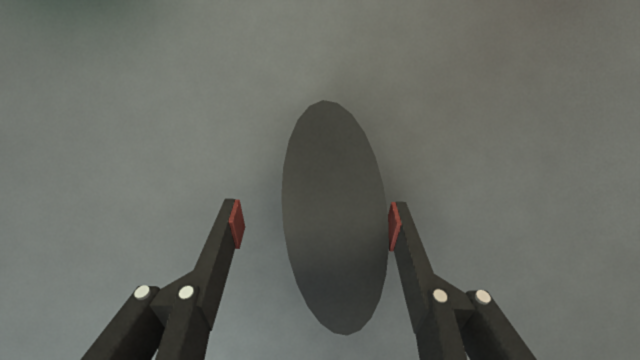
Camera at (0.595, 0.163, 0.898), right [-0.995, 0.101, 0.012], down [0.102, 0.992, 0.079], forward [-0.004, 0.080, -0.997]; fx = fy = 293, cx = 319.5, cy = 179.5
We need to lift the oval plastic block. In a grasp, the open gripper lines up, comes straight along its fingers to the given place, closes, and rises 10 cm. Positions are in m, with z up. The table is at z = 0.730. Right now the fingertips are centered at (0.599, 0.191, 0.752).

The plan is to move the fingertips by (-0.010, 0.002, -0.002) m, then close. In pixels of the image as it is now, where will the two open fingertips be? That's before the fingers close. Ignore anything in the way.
(263, 214) and (406, 216)

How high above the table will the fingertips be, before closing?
0.020 m

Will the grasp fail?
No

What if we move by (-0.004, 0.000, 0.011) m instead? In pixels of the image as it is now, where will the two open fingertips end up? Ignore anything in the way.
(245, 217) and (401, 219)

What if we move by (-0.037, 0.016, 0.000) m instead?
(319, 236) and (462, 238)

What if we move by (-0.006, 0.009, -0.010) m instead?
(261, 224) and (395, 226)

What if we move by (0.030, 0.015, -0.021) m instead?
(204, 236) and (330, 238)
